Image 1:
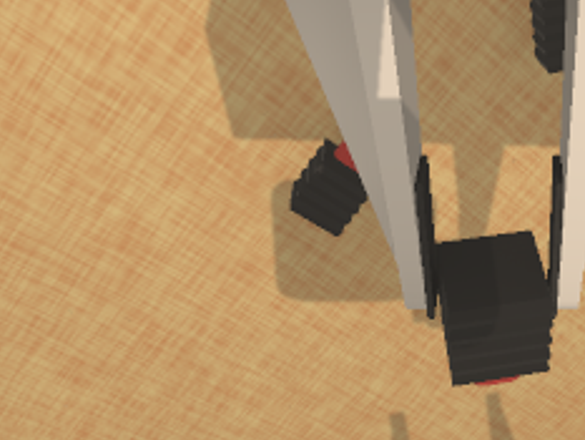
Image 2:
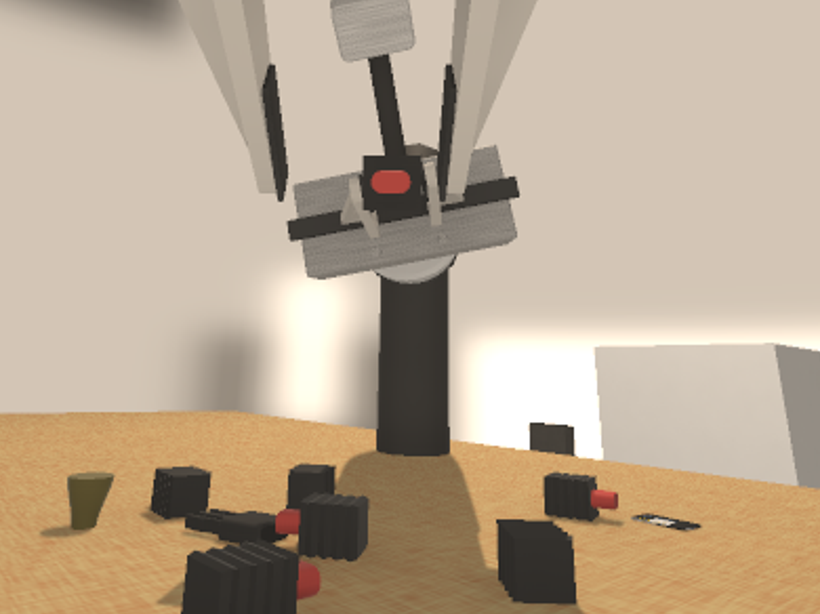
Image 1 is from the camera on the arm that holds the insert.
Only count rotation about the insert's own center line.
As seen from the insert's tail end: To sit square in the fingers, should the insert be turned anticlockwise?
no
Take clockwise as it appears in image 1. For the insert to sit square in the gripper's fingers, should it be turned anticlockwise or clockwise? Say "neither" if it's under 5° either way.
clockwise
